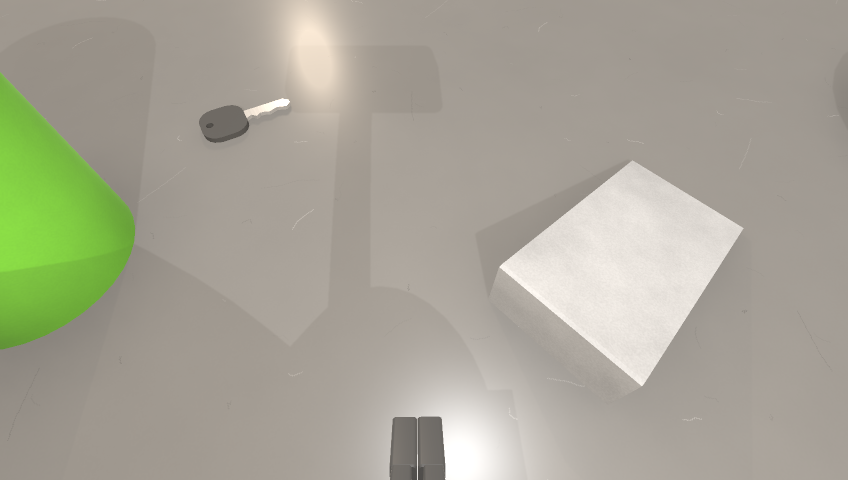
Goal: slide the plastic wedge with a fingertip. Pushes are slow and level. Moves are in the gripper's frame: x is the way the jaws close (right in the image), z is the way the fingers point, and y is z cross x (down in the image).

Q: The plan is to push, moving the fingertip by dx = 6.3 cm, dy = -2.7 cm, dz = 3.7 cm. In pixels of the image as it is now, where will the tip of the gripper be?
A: (580, 297)

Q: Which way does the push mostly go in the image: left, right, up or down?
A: right

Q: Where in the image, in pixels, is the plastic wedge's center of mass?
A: (610, 274)

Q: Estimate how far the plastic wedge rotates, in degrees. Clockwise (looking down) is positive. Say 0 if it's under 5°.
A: 0
